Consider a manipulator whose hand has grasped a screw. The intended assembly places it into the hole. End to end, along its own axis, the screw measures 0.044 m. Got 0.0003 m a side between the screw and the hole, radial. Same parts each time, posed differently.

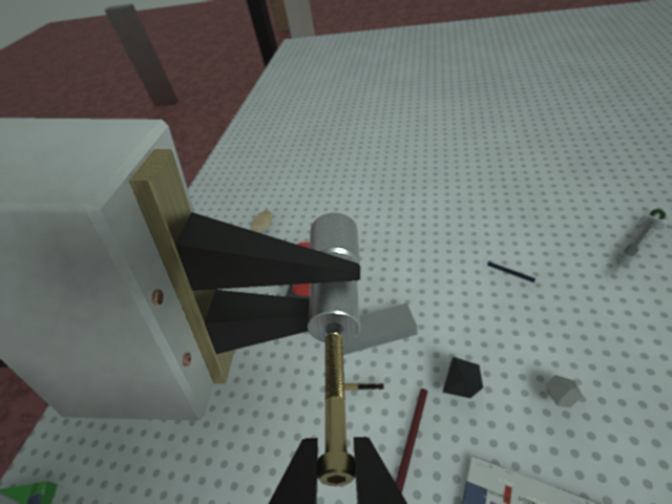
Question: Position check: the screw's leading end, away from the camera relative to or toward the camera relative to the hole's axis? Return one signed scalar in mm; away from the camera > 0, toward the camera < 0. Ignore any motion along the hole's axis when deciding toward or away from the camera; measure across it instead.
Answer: 1.4
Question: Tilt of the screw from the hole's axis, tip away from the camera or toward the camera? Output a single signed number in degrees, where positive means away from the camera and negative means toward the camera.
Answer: 4
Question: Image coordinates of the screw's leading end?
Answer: [333, 338]
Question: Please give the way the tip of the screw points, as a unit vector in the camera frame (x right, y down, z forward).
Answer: [-0.02, -0.62, 0.79]

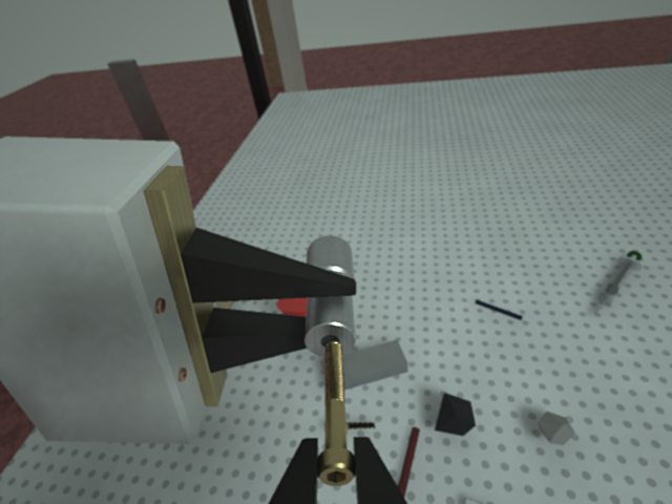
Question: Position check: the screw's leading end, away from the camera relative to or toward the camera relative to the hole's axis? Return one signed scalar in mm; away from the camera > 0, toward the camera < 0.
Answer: 0.3
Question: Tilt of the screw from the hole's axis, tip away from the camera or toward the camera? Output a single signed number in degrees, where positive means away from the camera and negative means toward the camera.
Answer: 5
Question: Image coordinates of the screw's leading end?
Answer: [333, 347]
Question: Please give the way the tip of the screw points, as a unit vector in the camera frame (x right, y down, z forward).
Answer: [-0.02, -0.50, 0.86]

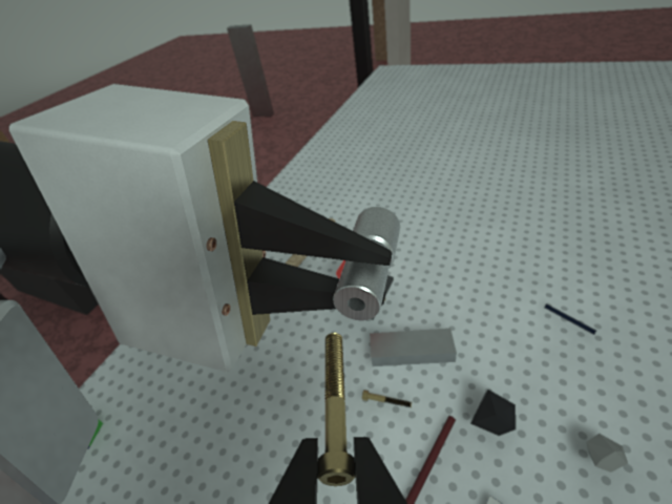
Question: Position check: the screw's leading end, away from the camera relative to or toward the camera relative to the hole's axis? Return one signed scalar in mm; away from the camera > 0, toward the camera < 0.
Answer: 1.2
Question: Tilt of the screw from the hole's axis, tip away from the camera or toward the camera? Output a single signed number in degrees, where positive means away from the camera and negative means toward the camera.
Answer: 3
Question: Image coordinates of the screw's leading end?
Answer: [333, 338]
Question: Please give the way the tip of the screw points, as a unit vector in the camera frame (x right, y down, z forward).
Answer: [-0.02, -0.62, 0.79]

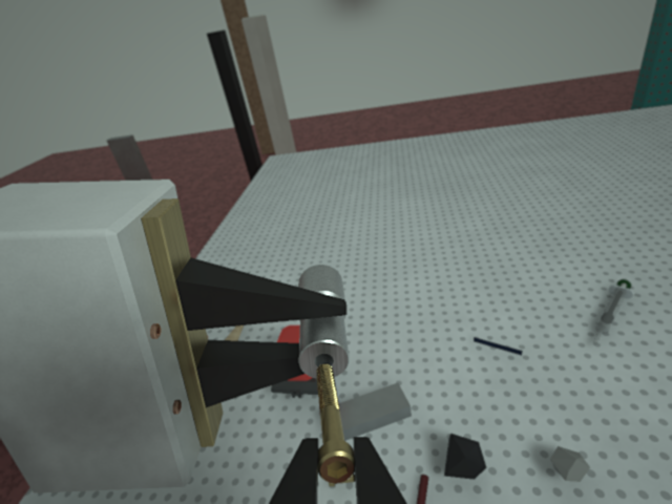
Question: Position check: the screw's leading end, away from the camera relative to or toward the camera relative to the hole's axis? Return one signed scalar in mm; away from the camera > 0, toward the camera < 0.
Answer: 3.2
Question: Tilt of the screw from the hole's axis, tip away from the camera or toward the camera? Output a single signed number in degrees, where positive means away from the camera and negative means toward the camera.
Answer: 12
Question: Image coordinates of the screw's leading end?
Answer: [324, 371]
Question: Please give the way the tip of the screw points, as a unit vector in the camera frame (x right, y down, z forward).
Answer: [-0.10, -0.24, 0.96]

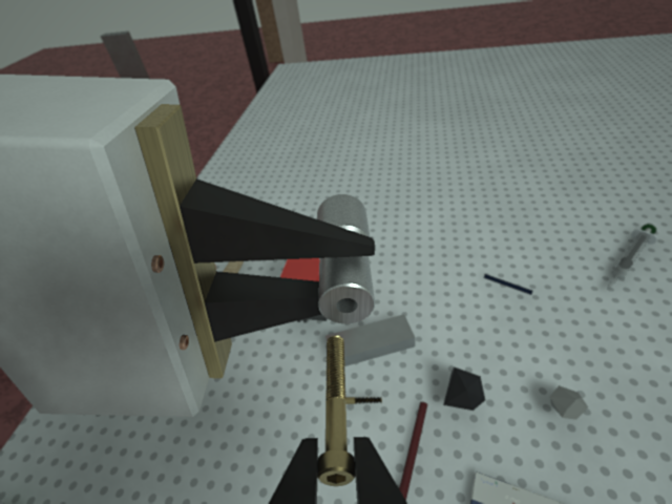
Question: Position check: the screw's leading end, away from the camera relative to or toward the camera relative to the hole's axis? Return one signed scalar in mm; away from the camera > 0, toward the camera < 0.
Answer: 15.9
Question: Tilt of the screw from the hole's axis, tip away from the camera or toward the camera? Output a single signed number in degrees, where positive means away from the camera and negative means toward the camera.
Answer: 3
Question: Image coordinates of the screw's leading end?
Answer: [335, 341]
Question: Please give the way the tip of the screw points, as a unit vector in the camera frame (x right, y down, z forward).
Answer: [-0.01, -0.58, 0.82]
